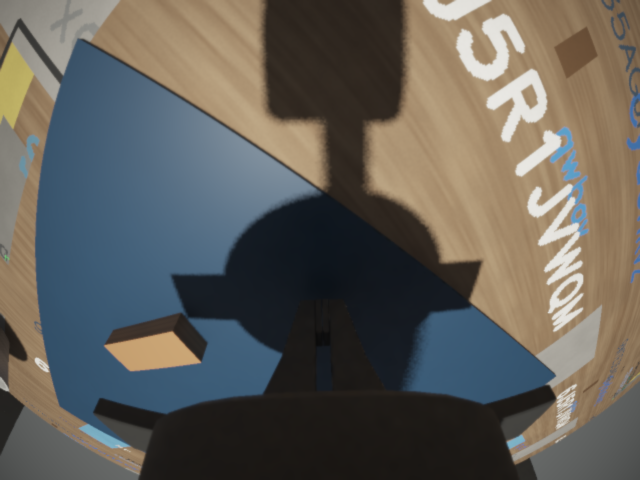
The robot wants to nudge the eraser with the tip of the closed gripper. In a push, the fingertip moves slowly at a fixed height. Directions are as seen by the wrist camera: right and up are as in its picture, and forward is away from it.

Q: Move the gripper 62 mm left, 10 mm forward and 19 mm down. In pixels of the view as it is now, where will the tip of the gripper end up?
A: (182, 337)

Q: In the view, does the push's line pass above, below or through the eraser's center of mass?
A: Through it

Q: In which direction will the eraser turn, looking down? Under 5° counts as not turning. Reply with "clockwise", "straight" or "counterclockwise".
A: straight

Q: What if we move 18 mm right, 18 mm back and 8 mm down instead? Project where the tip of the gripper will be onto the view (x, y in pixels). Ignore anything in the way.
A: (377, 343)

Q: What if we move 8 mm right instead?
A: (342, 306)

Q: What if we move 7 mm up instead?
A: (321, 287)
